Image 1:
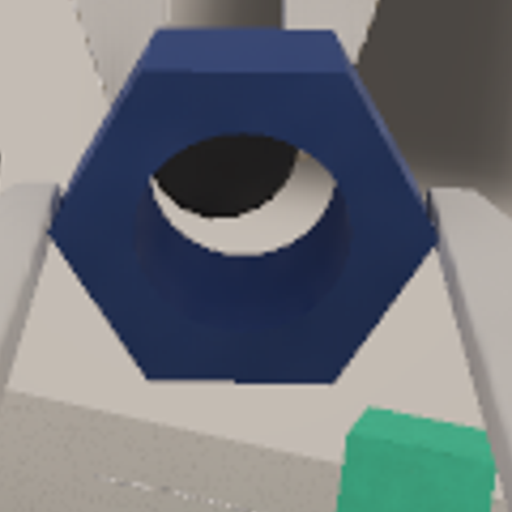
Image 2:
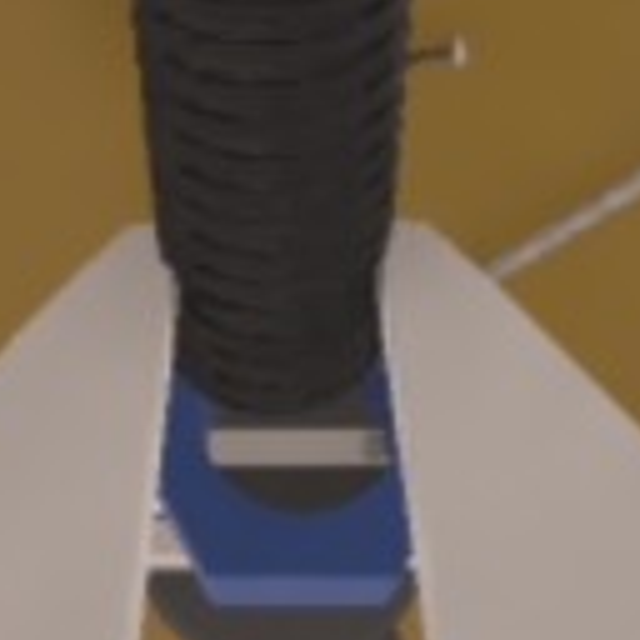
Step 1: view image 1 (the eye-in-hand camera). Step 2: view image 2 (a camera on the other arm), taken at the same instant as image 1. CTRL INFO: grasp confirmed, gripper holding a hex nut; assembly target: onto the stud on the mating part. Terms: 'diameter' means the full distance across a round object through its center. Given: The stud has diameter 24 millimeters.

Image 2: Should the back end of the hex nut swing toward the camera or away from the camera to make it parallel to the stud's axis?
Toward

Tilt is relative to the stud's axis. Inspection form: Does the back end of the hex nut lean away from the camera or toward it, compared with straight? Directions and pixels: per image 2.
The back end leans 18° away from the camera.

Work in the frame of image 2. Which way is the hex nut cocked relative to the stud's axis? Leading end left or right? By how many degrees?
Right, 1°

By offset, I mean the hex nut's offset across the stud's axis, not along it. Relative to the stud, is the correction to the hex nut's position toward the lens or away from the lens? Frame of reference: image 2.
Toward the lens

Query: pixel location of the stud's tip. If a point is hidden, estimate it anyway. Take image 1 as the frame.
[221, 141]

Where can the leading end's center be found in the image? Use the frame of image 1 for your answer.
[243, 170]

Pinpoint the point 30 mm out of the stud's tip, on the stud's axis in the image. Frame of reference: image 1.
[221, 147]

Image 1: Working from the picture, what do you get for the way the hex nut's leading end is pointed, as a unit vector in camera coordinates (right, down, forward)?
[0.04, -0.33, 0.94]

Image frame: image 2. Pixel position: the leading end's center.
[301, 410]

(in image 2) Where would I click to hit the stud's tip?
[276, 337]

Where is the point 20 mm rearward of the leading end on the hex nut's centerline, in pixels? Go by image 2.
[296, 454]

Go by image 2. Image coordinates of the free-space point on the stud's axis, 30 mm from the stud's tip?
[278, 488]

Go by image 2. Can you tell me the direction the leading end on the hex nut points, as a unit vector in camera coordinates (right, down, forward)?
[0.00, -0.49, -0.87]

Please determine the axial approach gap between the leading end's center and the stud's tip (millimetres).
18.1 mm

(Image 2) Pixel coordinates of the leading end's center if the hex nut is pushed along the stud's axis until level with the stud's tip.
[302, 313]

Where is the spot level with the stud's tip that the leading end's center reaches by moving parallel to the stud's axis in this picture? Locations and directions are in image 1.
[240, 163]

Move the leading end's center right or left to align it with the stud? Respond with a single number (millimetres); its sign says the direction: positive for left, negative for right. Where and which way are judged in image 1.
2.9

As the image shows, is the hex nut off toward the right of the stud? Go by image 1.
Yes
